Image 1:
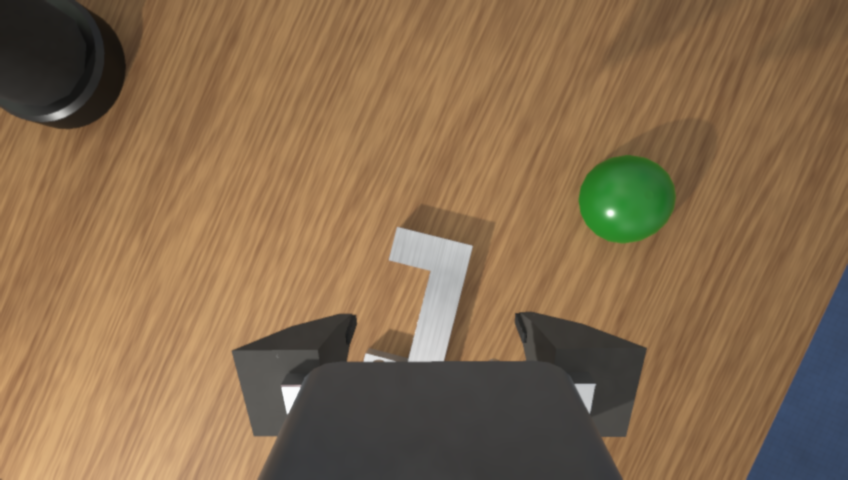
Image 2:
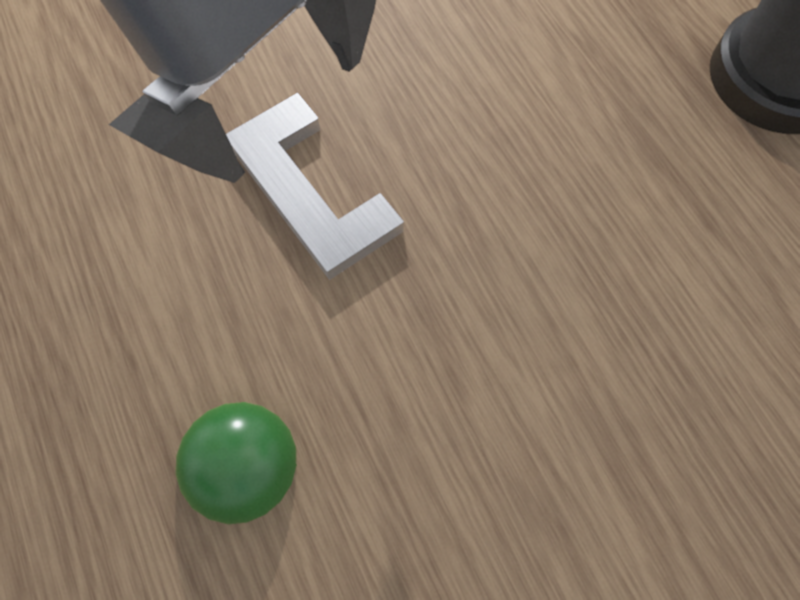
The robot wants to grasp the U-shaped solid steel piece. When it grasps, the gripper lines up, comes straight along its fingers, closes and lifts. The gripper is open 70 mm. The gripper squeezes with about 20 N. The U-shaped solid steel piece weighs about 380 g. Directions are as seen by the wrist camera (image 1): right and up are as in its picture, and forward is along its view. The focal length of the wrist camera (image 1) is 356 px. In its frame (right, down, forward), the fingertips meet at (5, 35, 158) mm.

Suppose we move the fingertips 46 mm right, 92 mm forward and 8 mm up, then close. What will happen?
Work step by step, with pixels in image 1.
Open fingertips: (446, 278) and (546, 277)
Their height above the table: 4 mm
Way in: a finger hits the U-shaped solid steel piece at (444, 287).
Answer: A finger hits the U-shaped solid steel piece on the way in.

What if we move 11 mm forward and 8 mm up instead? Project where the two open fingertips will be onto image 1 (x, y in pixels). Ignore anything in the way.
(361, 296) and (508, 294)

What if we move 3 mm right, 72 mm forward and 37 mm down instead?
(382, 351) and (490, 350)
